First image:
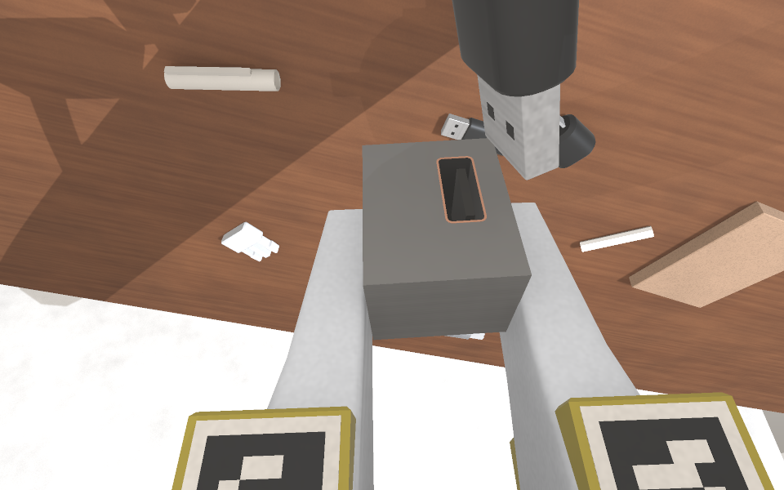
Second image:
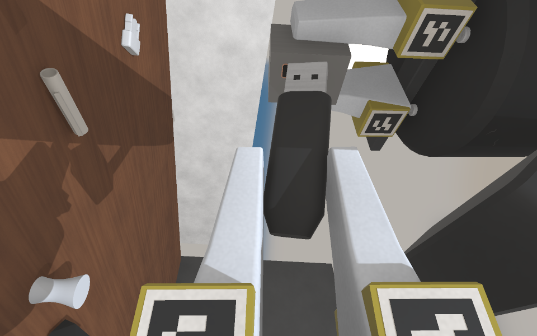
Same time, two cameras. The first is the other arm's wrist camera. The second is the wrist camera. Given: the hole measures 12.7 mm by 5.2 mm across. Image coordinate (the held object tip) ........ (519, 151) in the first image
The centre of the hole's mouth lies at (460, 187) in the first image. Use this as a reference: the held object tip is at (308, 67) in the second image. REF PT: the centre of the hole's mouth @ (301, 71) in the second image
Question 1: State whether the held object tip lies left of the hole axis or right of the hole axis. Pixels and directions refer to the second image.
Right
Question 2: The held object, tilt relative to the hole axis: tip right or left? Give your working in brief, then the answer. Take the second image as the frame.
Tip at (308, 67)
50 mm back along its center line: (290, 229)
If it were straight, that would be at (326, 216)
The difference has a component of 38.2 px left
At about 4.43 px/mm, that's 38.2 / 4.43 = 8.6 mm
Its tail end leans asin(8.6 / 50) = 10° that way, so its tip points right
Answer: Right
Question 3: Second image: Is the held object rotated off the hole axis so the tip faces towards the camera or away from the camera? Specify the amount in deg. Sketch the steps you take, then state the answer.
If it were straight, the held object would be seen about 37° from end-on
It's seen about 49° from end-on
Its tail end leans 49 - 37 = 12° away from the camera, so its tip points towards the camera
Answer: 12 degrees towards
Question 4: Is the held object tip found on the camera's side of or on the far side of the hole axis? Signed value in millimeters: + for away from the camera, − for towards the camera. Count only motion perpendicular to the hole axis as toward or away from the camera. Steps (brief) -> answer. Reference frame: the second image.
The second image: tip at (308, 67), hole at (301, 71)
The first image: tip at (519, 151), hole at (460, 187)
Let g be the gap along the axis, d the offset away from the second image's camera, and s the offset to the right in the second image
s ≈ 2.4 mm
In the second image it looks -1.1 mm out along the axis: 0.61 g + 0.8 d - 0.02 s = -1.1
In the first image it looks 5.7 mm out along the axis: 0.7 g - 0.33 d - 0.64 s = 5.7
Solving: g = 7.1 mm, d = -6.8 mm
Answer: -6.8
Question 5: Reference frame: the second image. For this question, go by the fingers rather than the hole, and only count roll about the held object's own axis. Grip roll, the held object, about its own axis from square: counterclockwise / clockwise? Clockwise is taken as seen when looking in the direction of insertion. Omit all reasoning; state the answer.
Counterclockwise
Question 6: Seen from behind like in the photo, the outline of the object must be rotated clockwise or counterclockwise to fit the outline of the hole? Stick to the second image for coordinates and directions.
clockwise
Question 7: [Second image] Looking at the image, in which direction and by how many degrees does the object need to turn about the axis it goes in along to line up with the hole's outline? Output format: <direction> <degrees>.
clockwise 14
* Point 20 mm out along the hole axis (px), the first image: (477, 59)
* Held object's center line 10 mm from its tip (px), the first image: (514, 80)
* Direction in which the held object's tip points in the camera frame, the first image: [0.26, 0.65, 0.71]
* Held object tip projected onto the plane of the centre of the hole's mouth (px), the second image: (306, 53)
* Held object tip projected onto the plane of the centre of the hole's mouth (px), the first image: (509, 188)
